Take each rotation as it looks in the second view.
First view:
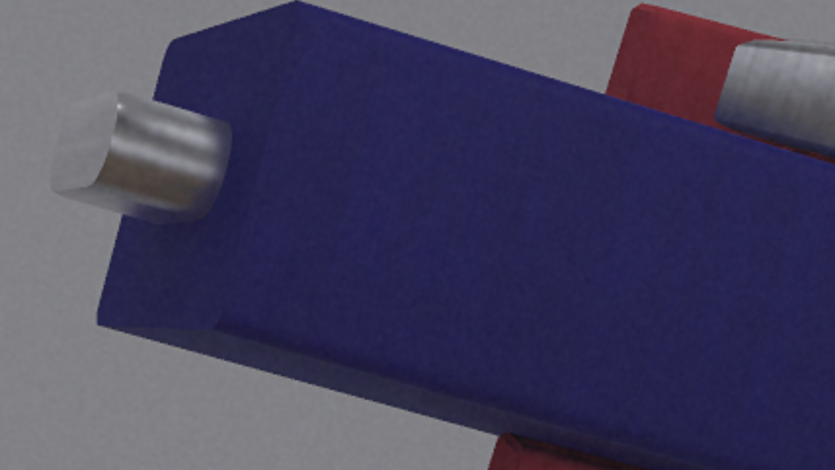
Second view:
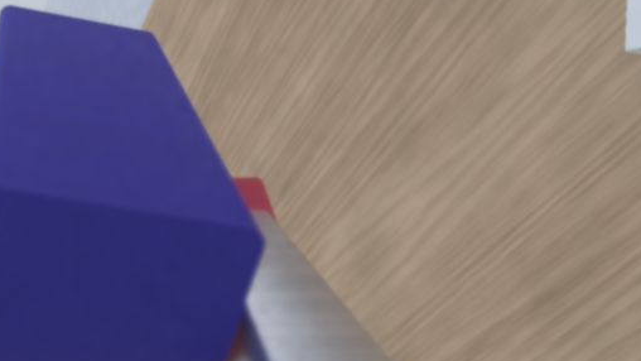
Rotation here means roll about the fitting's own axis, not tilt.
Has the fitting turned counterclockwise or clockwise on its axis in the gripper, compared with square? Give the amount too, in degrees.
Clockwise, 12°

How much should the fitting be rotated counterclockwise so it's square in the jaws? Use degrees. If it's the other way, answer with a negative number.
+12
